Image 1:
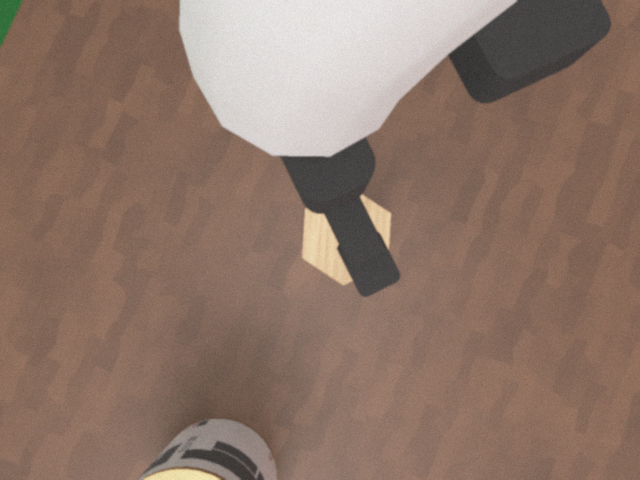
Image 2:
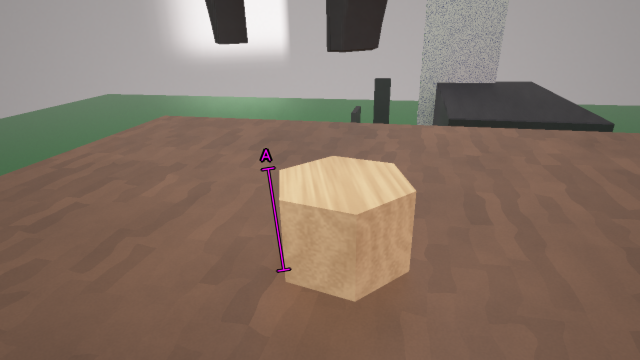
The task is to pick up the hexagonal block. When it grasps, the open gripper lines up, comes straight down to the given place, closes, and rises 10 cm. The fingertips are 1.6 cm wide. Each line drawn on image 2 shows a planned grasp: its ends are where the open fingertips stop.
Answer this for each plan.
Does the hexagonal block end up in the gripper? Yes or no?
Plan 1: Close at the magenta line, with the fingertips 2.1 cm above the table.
No
